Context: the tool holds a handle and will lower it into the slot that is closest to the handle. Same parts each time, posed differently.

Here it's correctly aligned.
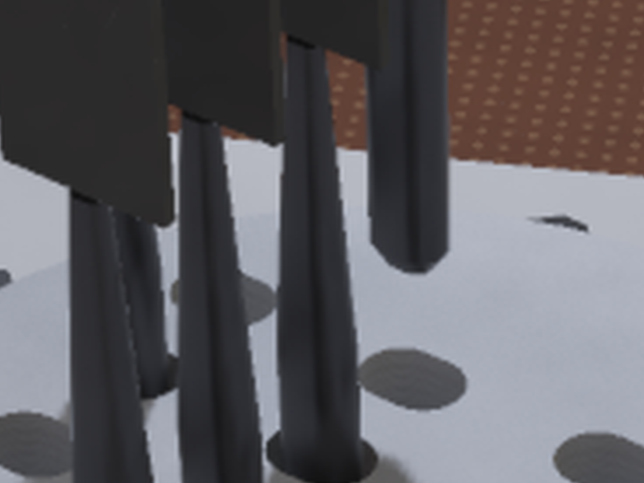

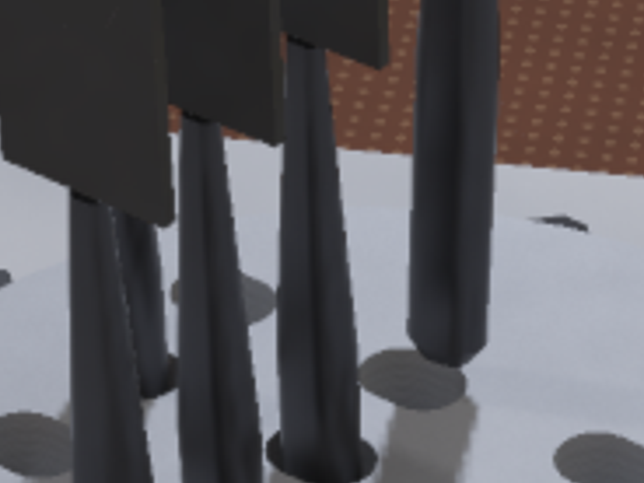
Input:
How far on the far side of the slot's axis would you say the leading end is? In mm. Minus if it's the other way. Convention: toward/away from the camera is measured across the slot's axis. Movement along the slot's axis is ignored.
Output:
0
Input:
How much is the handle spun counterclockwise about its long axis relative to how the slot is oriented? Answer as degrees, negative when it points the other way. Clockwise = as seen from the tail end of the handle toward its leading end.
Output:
+8
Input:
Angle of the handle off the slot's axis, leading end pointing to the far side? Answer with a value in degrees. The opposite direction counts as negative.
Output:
-5
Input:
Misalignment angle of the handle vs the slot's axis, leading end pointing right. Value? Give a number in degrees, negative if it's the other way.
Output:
-3
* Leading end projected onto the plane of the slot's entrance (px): (446, 378)

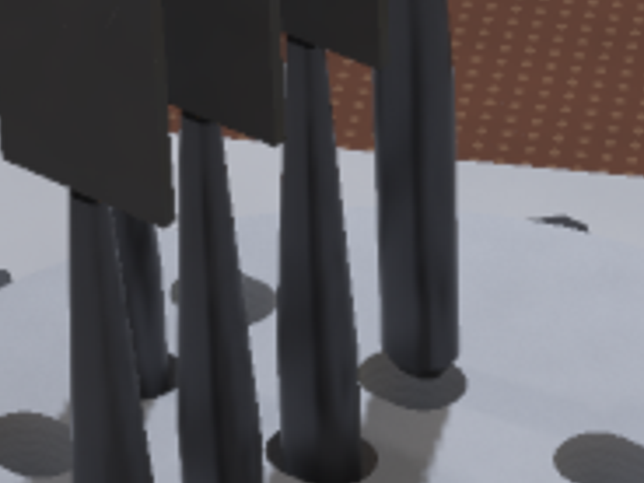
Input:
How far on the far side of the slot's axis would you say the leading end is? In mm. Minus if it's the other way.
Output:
+1
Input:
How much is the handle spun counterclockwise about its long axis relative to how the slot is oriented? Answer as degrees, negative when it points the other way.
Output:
0
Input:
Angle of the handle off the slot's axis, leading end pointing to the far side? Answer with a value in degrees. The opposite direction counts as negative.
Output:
0
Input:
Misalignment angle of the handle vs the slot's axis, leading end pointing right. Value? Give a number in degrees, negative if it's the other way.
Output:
0
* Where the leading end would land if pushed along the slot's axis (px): (420, 374)

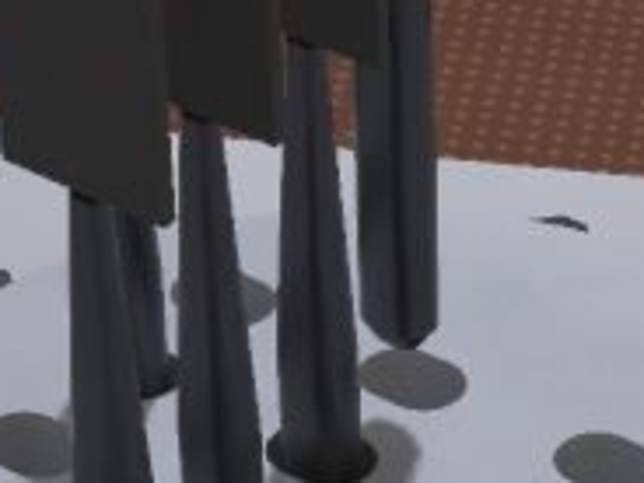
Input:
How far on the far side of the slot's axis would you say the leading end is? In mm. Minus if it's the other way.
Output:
-3
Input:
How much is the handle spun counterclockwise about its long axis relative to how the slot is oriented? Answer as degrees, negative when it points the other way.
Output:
-1
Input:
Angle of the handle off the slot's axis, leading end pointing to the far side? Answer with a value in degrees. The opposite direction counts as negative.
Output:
0
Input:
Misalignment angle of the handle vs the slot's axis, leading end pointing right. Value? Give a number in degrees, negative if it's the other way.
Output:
0
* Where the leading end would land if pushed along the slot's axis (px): (400, 390)

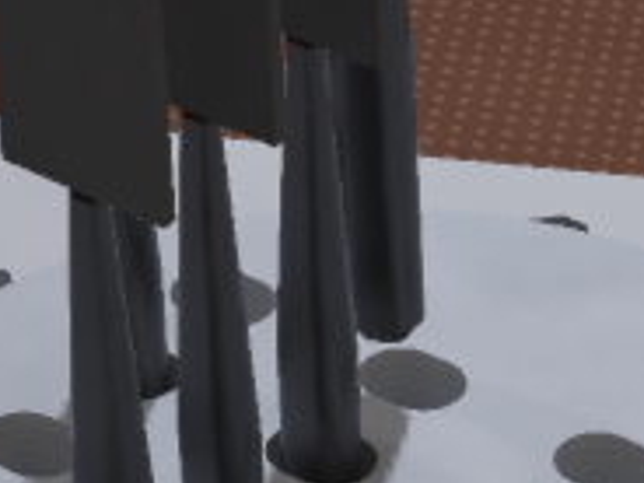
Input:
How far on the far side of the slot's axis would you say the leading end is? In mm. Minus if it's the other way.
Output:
+2
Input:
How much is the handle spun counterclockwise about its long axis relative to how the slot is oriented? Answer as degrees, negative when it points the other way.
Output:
+22
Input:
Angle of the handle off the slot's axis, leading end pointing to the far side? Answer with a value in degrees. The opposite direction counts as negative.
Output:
0
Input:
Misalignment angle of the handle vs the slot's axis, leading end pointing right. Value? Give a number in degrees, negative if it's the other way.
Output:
+1
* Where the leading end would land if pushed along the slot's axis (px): (385, 373)

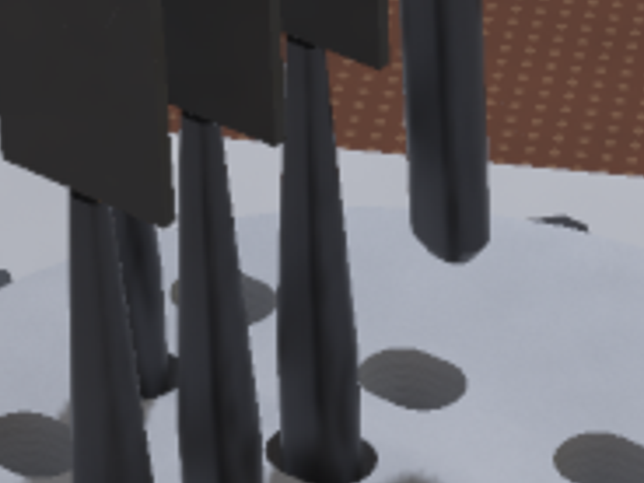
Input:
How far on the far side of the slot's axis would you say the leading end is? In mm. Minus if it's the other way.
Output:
-2
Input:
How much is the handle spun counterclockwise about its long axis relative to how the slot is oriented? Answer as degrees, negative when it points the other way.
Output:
-4
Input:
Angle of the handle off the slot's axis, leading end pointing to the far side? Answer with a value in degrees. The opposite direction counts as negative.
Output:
+2
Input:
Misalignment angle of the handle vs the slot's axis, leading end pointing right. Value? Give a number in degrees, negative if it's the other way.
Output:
+2
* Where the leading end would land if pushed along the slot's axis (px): (452, 384)

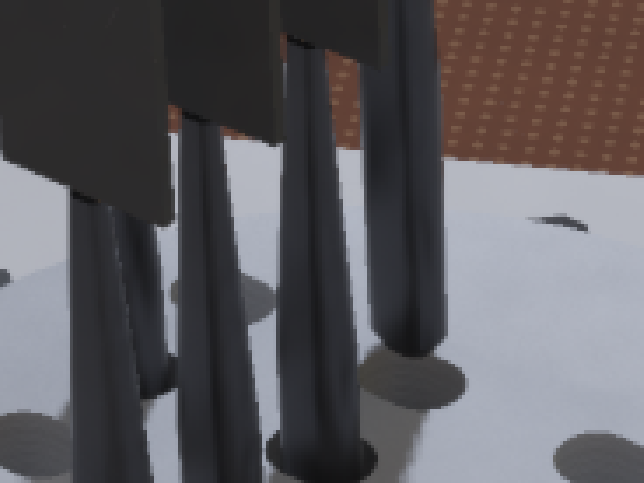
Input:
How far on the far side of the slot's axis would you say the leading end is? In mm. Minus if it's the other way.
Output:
+9
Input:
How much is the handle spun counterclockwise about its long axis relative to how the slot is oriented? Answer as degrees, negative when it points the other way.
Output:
+1
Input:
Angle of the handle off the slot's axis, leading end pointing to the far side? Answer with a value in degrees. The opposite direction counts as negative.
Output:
+3
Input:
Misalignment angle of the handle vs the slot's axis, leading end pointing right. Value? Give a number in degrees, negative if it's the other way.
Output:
+1
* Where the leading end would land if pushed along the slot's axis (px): (409, 347)

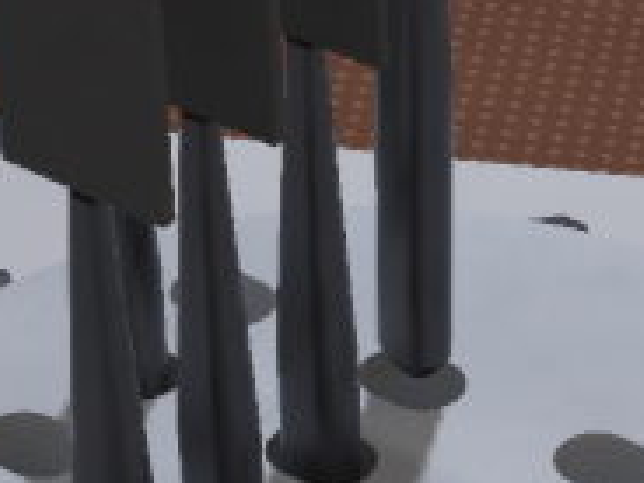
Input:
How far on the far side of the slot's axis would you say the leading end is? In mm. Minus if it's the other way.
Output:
+1
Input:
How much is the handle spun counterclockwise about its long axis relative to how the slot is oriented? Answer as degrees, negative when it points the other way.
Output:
-12
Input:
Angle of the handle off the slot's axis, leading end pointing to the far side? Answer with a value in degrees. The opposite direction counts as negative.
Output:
-2
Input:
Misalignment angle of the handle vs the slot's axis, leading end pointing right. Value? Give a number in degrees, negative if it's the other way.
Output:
-1
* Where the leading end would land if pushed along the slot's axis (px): (414, 376)
